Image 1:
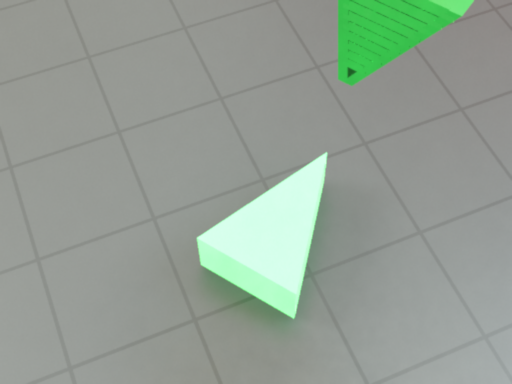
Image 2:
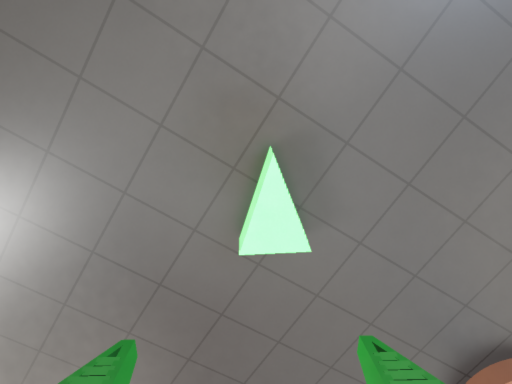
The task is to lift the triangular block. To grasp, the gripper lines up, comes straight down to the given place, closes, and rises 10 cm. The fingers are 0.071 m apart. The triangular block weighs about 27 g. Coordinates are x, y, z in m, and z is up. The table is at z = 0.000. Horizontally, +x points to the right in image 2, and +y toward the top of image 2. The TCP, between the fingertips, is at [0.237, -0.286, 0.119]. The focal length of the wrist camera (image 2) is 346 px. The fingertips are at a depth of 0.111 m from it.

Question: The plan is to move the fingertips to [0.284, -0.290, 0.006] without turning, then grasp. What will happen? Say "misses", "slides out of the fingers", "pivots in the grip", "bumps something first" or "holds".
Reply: bumps something first

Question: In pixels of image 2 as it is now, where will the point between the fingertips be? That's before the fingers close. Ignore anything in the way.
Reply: [320, 212]
